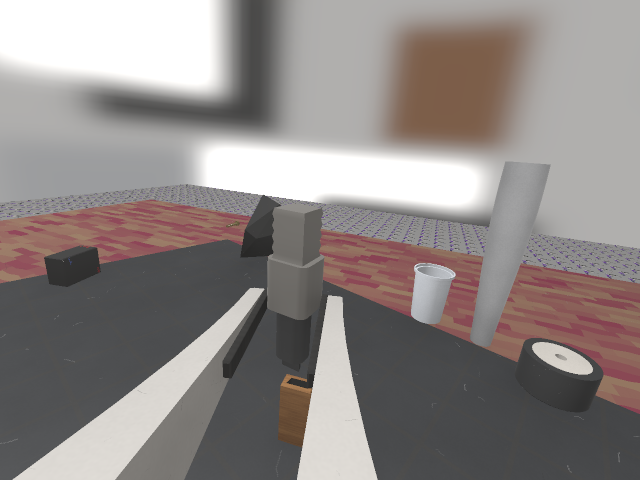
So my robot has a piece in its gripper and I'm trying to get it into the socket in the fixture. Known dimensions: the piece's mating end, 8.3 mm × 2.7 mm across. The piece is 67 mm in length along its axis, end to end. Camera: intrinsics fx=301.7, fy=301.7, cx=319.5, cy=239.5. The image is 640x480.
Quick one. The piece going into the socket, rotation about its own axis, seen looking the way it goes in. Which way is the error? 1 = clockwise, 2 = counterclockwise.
1
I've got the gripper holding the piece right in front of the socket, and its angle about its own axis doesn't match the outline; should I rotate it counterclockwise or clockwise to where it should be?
Rotate it 13° counterclockwise.
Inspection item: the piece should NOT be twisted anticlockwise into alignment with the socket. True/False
False
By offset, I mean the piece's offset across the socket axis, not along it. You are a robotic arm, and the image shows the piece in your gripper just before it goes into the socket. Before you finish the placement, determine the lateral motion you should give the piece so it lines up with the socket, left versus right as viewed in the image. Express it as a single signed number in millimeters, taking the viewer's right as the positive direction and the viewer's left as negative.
+3.0 mm
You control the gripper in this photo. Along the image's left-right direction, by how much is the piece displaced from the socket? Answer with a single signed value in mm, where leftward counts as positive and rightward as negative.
+3.0 mm
